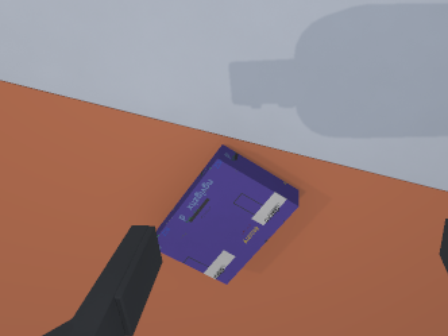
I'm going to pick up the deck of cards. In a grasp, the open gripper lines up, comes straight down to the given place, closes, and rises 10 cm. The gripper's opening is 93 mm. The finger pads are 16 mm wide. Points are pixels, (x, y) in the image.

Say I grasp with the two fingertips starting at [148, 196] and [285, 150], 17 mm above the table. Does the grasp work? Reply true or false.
false
